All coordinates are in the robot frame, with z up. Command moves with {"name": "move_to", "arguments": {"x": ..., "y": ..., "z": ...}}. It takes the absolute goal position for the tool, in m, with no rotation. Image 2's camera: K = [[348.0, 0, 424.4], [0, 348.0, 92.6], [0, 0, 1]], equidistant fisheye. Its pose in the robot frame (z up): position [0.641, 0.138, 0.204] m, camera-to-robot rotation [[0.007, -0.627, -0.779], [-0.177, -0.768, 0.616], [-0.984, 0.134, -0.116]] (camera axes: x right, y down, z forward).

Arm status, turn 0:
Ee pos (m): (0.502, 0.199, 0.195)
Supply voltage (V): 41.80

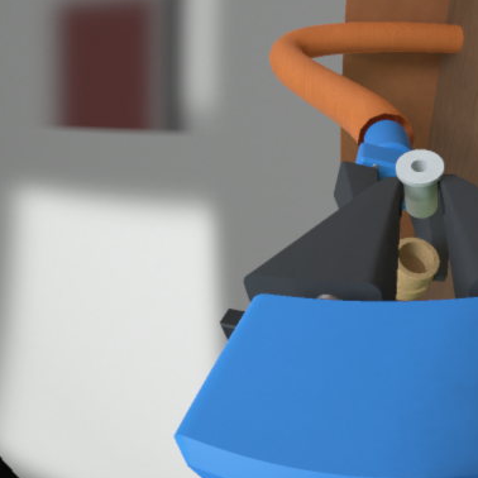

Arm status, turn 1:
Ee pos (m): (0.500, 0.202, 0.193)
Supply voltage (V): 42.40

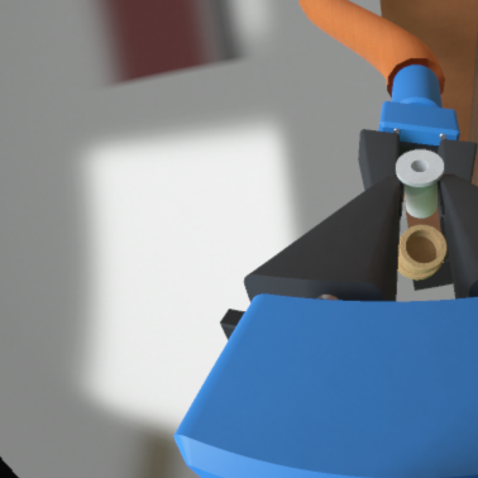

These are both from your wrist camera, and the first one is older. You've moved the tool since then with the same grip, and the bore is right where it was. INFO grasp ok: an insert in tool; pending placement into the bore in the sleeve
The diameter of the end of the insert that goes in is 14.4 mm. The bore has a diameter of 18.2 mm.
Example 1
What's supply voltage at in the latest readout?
42.40 V

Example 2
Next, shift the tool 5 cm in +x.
{"name": "move_to", "arguments": {"x": 0.550, "y": 0.202, "z": 0.193}}
